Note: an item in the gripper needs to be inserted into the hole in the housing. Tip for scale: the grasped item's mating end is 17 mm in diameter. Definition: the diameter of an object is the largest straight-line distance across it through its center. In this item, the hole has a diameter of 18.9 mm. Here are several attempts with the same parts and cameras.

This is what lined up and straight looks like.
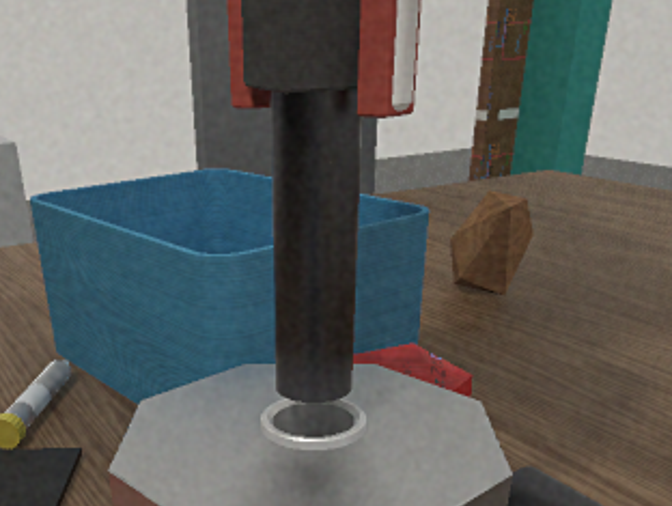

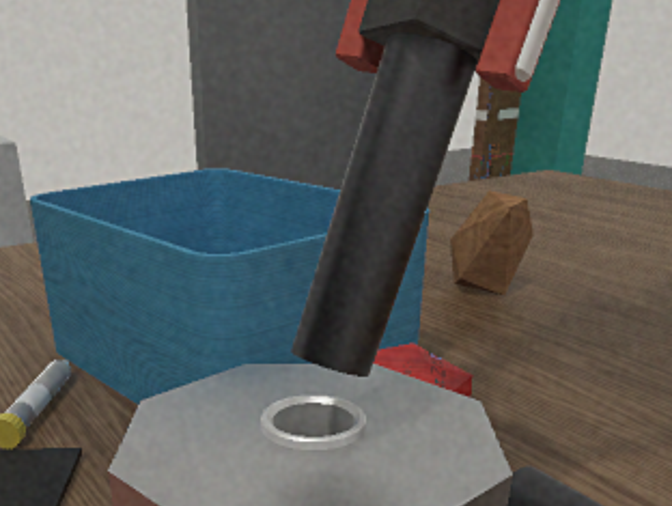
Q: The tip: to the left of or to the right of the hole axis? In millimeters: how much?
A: Right, 3.4 mm
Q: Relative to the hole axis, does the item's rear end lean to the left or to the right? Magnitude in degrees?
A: Right, 17°
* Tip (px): (329, 362)

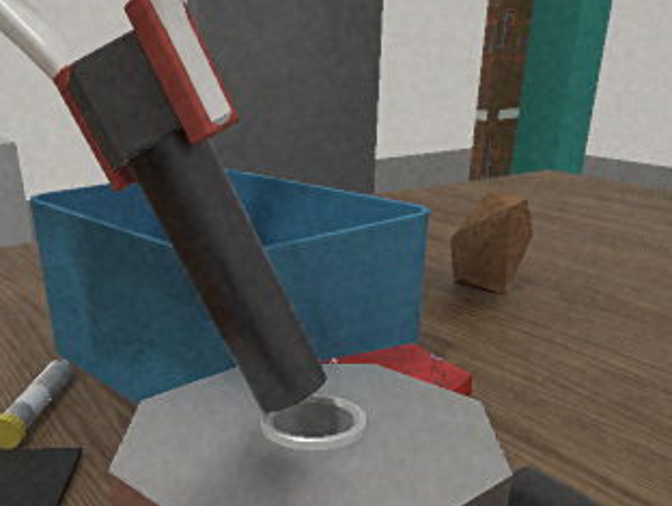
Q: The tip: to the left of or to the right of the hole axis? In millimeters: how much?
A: Left, 4.6 mm
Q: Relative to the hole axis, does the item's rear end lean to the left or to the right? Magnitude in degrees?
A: Left, 26°
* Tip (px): (293, 392)

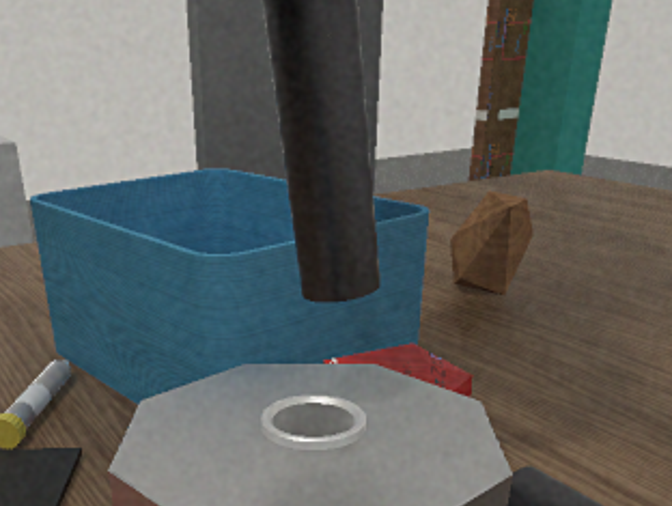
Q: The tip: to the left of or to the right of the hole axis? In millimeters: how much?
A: Right, 5.6 mm
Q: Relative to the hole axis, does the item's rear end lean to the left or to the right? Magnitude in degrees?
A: Left, 8°
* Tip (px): (341, 288)

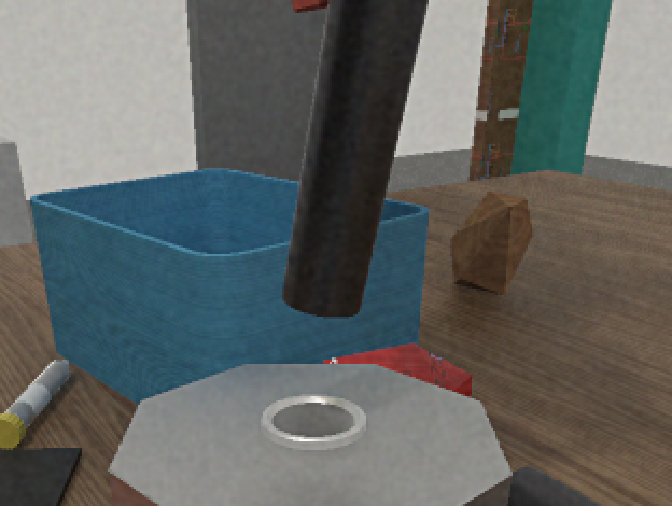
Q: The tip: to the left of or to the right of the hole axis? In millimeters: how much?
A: Right, 1.3 mm
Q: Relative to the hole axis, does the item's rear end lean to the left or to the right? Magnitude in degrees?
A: Right, 10°
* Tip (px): (320, 302)

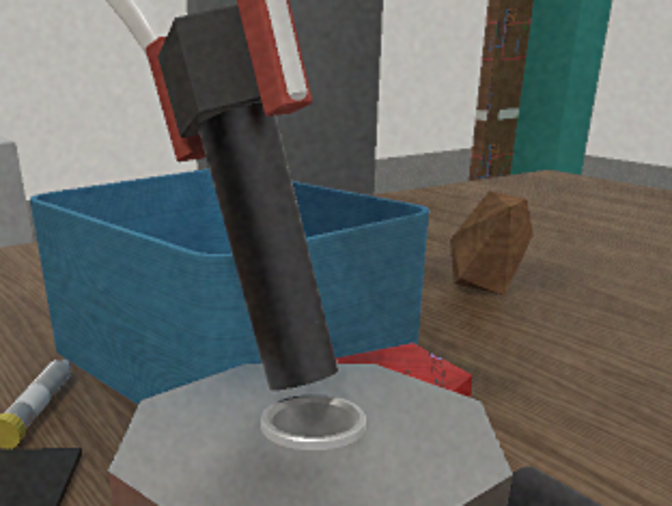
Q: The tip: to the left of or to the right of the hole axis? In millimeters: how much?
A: Left, 2.4 mm
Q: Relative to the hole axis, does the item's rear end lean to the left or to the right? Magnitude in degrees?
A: Left, 15°
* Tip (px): (303, 379)

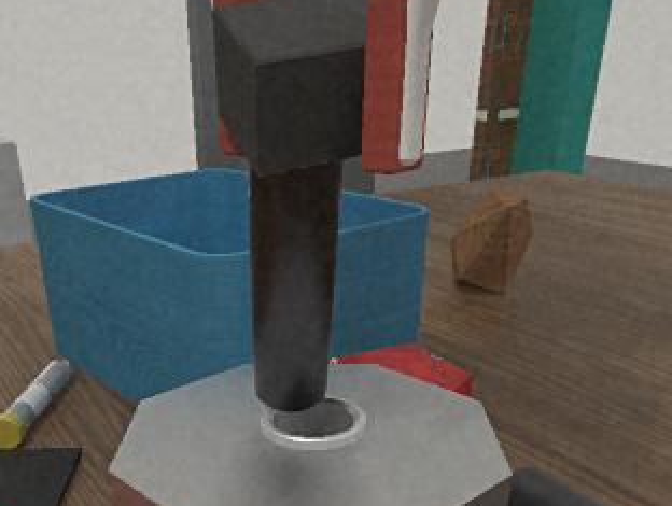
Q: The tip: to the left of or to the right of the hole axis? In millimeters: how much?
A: Left, 5.3 mm
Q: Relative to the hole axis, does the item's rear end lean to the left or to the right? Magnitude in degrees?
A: Right, 1°
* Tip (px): (290, 385)

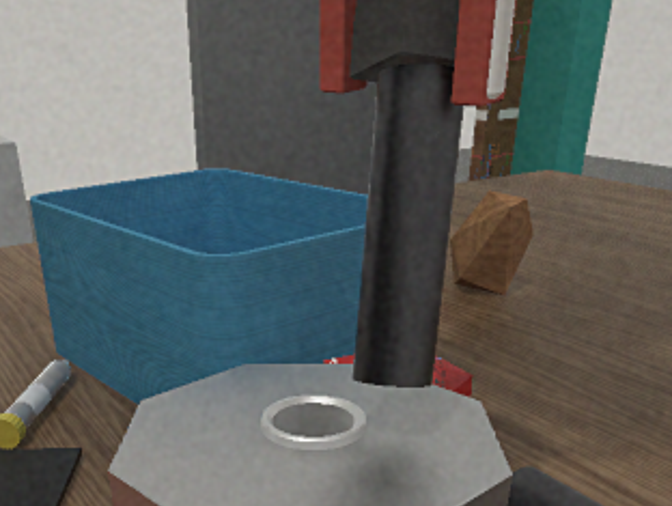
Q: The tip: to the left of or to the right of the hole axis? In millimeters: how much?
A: Right, 16.9 mm
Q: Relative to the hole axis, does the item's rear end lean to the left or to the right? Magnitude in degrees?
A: Right, 3°
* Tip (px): (391, 381)
